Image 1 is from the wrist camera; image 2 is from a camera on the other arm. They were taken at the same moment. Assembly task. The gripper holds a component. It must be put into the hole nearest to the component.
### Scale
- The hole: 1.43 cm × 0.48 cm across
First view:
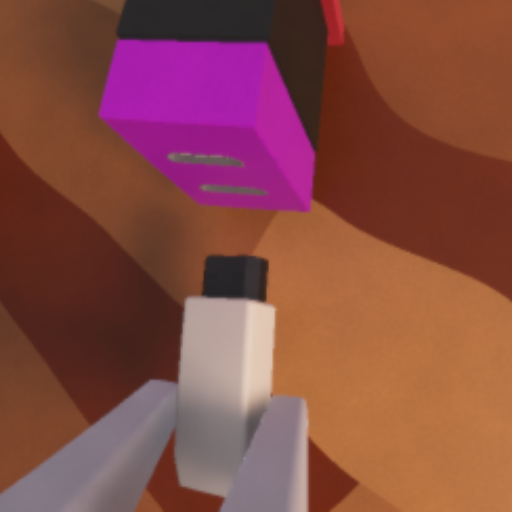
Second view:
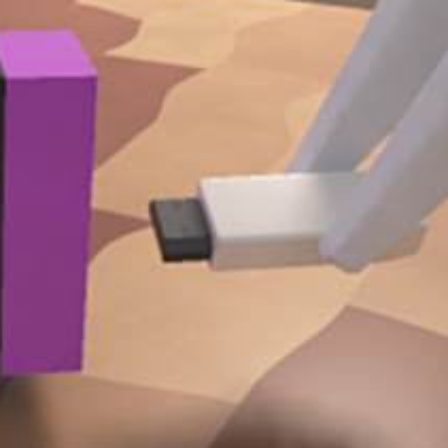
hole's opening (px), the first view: (232, 189)
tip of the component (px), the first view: (233, 257)
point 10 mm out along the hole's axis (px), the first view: (227, 234)
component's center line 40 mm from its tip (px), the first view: (221, 454)
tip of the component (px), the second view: (156, 227)
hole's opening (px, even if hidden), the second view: (75, 257)
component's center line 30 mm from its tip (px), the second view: (316, 219)
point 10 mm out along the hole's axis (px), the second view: (129, 255)
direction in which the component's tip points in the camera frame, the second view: [-1.00, 0.06, -0.04]
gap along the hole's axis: 15 mm
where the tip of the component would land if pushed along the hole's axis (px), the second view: (73, 230)
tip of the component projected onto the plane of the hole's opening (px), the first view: (241, 185)
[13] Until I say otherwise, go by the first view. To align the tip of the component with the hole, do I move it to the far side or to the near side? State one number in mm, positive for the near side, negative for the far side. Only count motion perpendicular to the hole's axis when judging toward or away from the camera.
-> -5
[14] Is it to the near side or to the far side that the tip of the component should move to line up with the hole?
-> far side
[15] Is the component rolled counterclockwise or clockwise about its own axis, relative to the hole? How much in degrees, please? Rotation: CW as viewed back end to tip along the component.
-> counterclockwise, 21 degrees
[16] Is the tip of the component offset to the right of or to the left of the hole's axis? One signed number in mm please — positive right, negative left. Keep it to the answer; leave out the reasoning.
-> 2
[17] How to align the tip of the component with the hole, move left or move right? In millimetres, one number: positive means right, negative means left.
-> -2
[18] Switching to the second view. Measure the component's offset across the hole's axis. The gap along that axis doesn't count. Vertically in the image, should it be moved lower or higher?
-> Lower
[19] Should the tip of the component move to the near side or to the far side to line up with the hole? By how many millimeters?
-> near side, 1 mm
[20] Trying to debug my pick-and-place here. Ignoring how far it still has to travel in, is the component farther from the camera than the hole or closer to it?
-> Farther
